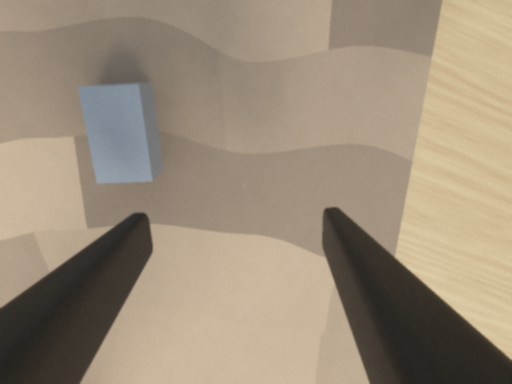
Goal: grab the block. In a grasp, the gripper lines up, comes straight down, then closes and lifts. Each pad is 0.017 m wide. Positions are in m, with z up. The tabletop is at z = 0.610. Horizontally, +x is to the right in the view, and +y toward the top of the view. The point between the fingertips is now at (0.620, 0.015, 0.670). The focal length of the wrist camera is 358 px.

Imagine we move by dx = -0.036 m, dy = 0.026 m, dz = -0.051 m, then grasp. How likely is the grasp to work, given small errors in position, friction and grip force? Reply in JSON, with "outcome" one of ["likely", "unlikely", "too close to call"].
{"outcome": "too close to call"}

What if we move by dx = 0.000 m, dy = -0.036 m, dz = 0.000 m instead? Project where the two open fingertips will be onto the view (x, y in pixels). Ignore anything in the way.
(160, 313) and (316, 310)

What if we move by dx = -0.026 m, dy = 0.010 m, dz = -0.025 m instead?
(105, 184) and (253, 180)

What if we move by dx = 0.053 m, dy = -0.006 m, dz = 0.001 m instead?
(293, 249) and (465, 245)

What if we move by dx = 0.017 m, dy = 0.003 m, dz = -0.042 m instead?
(210, 187) and (343, 183)
